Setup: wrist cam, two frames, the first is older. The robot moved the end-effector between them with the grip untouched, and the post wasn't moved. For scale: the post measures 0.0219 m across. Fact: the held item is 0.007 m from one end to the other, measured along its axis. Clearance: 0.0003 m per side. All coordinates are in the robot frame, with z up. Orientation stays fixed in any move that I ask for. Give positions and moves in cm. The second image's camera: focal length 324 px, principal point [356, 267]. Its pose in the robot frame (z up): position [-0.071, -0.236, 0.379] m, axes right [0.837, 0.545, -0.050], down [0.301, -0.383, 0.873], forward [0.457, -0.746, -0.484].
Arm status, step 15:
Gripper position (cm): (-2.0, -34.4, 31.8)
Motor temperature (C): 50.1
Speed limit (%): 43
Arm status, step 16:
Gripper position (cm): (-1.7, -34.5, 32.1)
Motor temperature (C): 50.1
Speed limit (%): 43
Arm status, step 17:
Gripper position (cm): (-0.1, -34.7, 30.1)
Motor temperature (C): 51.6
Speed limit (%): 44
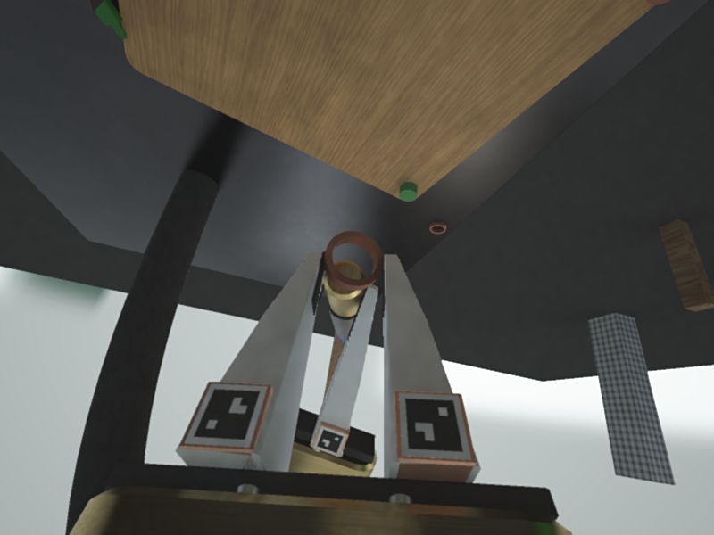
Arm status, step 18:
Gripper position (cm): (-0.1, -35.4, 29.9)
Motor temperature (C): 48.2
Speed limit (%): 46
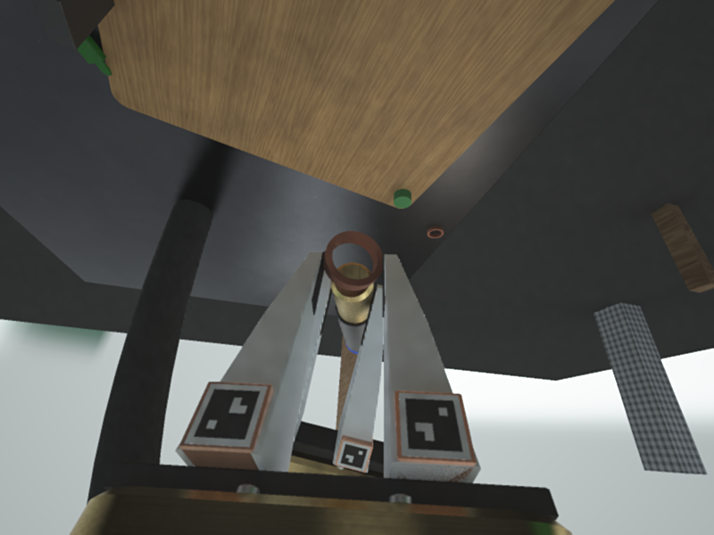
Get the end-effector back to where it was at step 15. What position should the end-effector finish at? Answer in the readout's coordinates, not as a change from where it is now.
(-2.0, -34.4, 31.8)
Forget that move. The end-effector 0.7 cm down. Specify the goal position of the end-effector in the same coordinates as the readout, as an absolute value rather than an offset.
(-0.1, -35.4, 29.2)
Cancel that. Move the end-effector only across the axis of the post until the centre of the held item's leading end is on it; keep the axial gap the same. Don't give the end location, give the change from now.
(0.1, 0.0, 0.7)
